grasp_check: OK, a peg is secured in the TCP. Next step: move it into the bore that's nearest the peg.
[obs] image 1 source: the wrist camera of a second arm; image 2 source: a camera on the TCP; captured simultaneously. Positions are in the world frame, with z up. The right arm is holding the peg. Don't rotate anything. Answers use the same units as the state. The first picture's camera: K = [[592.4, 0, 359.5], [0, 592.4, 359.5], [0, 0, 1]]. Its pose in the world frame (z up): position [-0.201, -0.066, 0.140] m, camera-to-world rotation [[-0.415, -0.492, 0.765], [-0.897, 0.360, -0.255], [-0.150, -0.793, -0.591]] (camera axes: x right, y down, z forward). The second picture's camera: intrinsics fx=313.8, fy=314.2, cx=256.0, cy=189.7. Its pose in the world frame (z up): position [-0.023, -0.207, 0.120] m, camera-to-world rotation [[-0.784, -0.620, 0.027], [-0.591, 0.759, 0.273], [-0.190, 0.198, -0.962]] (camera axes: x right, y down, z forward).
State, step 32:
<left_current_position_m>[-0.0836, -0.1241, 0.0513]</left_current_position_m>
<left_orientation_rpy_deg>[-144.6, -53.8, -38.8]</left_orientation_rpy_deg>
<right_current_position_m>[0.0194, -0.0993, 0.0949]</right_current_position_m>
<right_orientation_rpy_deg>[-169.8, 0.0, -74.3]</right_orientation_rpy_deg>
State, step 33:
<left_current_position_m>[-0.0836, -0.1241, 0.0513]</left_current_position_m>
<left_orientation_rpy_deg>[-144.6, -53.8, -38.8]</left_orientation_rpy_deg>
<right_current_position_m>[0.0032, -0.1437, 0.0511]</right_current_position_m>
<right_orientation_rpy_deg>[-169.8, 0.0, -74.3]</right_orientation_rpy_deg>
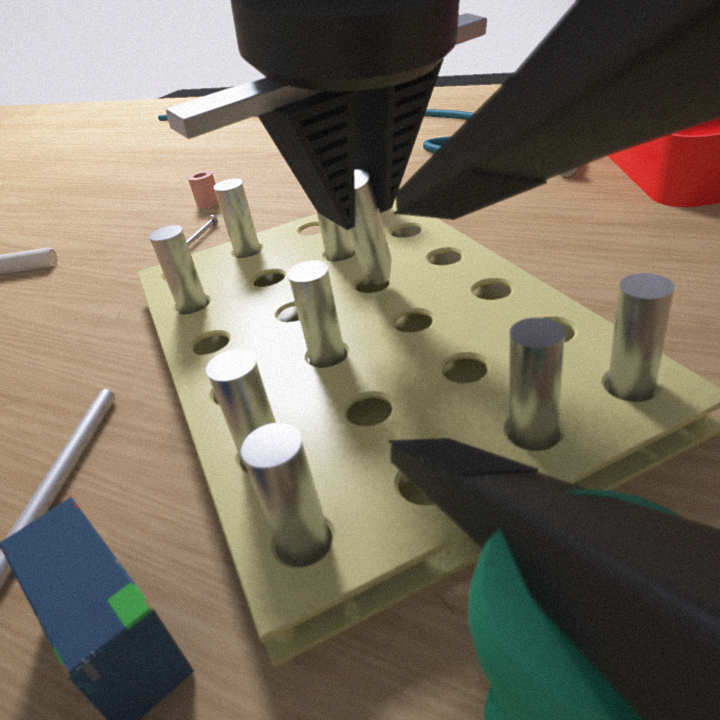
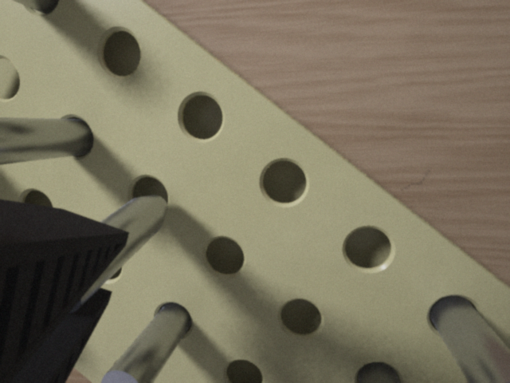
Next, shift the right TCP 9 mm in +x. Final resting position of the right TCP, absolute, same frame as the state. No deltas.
[0.0122, -0.1437, 0.0511]
